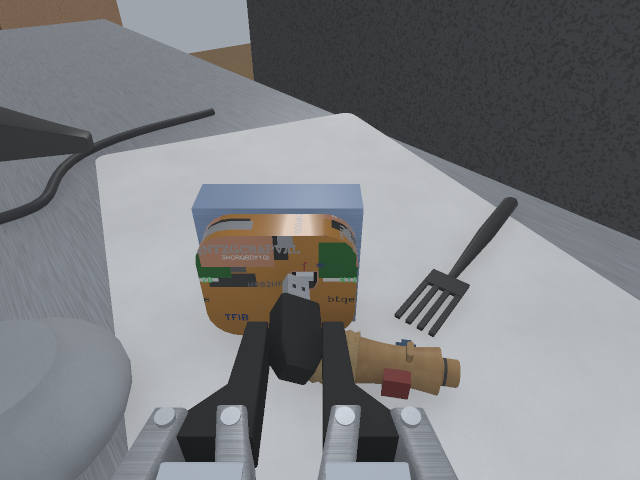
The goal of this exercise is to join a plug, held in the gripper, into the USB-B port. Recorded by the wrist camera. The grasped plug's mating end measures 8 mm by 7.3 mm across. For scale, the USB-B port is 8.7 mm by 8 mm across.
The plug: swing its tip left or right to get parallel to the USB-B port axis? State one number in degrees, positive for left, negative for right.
-3.9
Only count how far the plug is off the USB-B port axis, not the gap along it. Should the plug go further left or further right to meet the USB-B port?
right
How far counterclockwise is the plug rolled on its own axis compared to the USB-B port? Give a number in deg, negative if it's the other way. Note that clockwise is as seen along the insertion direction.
-27.4
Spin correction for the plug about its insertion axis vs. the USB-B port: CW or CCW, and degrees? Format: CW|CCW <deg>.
CCW 27.4
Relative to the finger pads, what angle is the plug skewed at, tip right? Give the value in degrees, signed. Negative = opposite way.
-3.9
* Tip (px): [293, 283]
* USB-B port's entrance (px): [304, 280]
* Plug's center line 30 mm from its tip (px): [295, 352]
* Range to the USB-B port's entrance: 14.9 cm
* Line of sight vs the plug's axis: 42.7 degrees
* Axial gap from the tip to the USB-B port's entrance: 2 mm
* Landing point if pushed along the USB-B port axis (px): [294, 280]
